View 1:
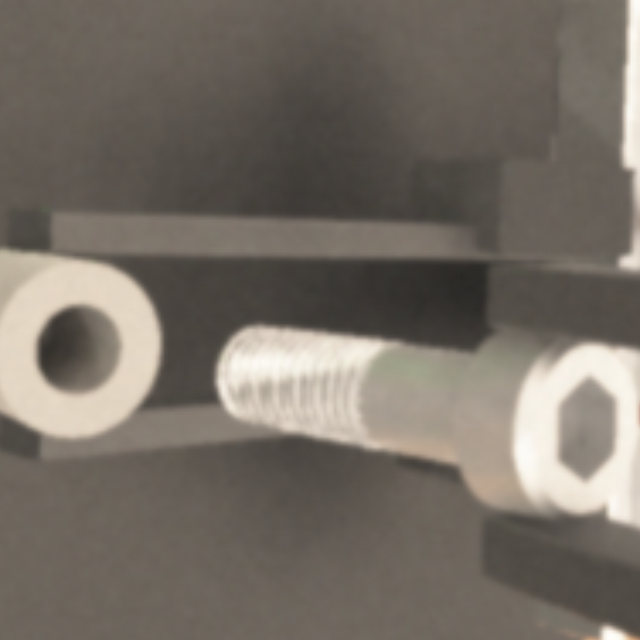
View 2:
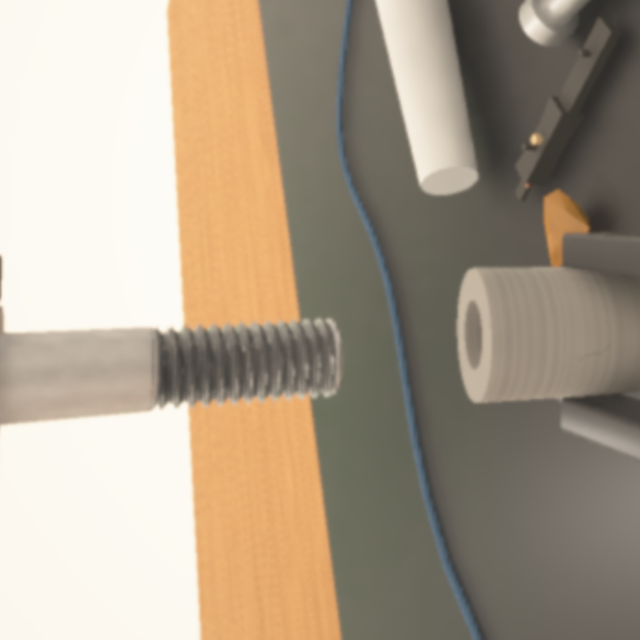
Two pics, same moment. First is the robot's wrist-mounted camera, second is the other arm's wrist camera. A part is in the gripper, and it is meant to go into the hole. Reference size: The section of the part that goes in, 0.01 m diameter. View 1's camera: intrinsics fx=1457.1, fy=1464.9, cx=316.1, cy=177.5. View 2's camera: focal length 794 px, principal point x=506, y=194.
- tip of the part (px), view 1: x=253, y=373
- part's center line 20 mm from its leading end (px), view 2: x=162, y=368
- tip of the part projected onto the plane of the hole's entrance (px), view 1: x=169, y=350
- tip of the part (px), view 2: x=332, y=356
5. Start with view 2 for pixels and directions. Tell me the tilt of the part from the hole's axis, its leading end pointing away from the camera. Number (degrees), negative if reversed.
12
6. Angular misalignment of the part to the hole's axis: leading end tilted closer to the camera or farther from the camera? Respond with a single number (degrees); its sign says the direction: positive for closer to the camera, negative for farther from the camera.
-12
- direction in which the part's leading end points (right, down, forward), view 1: [-0.66, 0.00, 0.76]
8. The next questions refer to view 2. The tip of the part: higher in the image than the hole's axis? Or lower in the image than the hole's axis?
lower
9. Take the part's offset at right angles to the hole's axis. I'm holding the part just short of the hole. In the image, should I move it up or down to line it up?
up
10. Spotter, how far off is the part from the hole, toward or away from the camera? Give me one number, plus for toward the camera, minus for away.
+11.0 mm
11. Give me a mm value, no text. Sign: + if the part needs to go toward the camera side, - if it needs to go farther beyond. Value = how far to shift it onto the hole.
-11.0
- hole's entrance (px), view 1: x=79, y=349
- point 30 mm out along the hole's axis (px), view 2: x=263, y=343
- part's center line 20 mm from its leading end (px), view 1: x=386, y=395
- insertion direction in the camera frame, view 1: [-0.49, -0.01, 0.87]
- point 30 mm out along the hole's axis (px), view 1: x=188, y=384
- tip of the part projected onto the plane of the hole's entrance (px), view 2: x=494, y=349
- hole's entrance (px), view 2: x=473, y=334
